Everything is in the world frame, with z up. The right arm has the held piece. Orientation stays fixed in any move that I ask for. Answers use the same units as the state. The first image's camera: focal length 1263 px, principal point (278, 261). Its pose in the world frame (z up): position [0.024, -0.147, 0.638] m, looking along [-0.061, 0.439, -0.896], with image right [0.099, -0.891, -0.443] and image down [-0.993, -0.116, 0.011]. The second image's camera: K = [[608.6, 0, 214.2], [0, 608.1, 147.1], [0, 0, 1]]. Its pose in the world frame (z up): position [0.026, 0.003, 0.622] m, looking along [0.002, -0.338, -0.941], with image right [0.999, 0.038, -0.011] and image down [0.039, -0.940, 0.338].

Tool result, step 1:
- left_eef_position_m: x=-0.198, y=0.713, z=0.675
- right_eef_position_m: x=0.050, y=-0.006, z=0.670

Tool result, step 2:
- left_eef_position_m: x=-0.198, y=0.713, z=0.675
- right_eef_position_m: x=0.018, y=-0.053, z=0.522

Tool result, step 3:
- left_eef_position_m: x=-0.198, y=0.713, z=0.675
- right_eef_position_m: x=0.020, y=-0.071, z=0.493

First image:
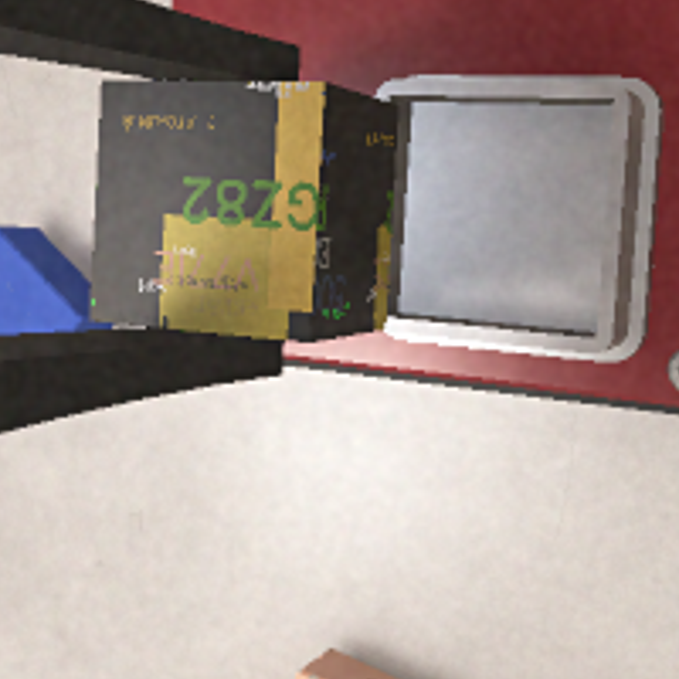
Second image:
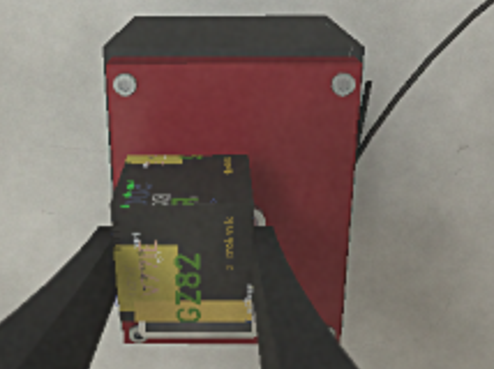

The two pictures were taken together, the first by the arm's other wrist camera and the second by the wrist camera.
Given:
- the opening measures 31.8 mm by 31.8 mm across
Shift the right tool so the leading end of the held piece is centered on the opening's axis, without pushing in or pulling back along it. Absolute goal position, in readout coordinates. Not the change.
x=0.023, y=-0.099, z=0.493
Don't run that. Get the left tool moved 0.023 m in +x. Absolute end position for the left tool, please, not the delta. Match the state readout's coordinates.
x=-0.175, y=0.713, z=0.675
